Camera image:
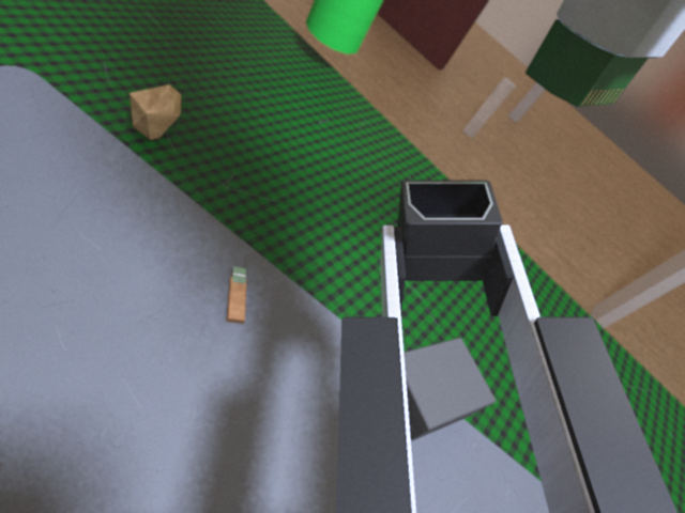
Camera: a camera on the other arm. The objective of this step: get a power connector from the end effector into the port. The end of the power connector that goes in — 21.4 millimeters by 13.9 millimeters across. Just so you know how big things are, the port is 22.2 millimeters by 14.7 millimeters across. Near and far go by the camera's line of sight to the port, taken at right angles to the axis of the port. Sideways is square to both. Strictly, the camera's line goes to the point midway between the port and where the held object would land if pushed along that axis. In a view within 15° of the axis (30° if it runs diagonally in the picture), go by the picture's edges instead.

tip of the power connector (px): (573, 88)
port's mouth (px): (449, 200)
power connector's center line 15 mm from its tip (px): (618, 21)
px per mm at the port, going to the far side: 2.3
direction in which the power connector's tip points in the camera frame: [-0.28, 0.64, 0.72]
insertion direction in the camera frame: [0.00, 0.66, 0.75]
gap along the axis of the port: 31.0 mm
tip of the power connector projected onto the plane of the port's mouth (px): (532, 193)

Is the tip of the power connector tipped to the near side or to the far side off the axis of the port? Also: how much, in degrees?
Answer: near side, 6°

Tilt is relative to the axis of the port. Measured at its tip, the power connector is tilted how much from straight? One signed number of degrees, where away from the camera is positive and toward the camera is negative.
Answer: -6°

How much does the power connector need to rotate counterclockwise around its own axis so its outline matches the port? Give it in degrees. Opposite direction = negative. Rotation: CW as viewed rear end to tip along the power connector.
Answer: -32

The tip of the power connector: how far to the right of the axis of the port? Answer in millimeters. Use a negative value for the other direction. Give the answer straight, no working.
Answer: 21.3

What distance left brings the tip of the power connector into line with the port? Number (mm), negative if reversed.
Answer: 21.3

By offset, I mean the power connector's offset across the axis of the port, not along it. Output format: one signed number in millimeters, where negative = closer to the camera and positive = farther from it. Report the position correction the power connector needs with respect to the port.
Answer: -11.5

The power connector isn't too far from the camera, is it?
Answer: Yes, it is.

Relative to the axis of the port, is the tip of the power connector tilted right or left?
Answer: left
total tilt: 16°
